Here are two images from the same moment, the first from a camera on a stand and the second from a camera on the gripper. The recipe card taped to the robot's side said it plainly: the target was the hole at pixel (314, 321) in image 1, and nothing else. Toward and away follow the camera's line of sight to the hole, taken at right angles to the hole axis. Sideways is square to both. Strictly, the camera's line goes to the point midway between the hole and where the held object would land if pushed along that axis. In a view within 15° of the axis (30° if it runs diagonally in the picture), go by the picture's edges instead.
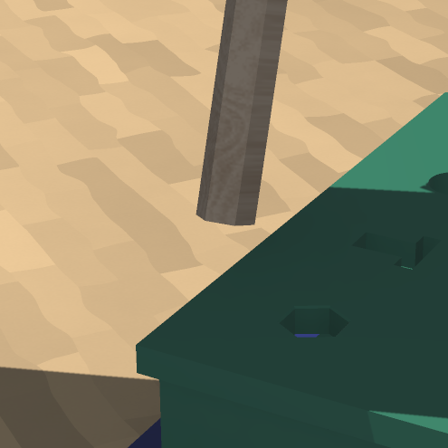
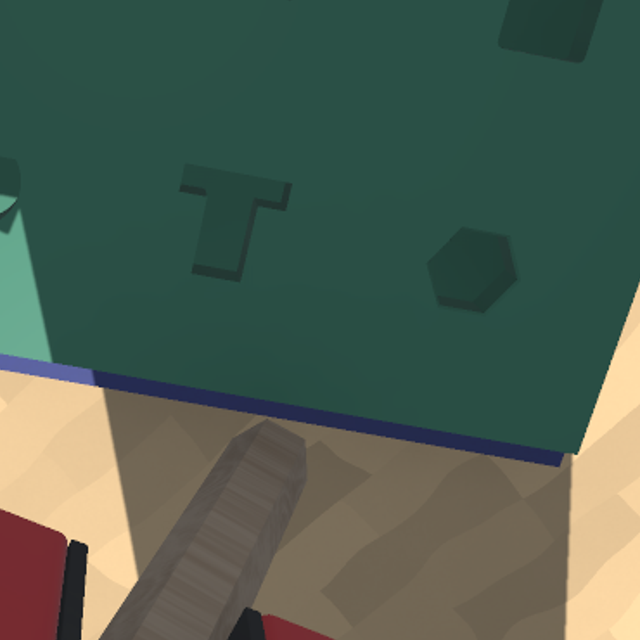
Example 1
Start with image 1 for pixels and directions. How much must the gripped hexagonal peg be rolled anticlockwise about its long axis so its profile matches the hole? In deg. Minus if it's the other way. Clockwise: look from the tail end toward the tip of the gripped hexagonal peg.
13.3
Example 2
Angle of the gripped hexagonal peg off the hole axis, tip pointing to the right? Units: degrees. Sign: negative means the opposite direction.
-8.2
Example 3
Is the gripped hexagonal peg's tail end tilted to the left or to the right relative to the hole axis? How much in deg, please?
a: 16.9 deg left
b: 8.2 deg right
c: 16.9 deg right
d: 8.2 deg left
b
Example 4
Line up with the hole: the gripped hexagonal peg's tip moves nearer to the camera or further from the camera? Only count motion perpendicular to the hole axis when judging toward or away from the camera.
Nearer
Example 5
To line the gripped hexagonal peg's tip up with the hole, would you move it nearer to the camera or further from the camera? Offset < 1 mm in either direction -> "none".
Nearer
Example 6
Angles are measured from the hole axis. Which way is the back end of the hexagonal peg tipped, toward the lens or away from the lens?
Away from the lens
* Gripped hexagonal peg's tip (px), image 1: (225, 219)
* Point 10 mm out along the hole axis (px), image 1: (314, 272)
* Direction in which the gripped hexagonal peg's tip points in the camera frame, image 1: [-0.13, 0.98, 0.15]
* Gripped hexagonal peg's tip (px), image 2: (269, 459)
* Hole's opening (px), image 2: (473, 272)
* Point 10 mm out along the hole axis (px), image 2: (495, 292)
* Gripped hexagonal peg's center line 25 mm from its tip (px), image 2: (231, 529)
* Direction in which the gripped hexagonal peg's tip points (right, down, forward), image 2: [0.30, -0.29, 0.91]
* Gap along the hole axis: 4.2 mm
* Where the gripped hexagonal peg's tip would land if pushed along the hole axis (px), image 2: (266, 447)
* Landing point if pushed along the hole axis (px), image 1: (225, 238)
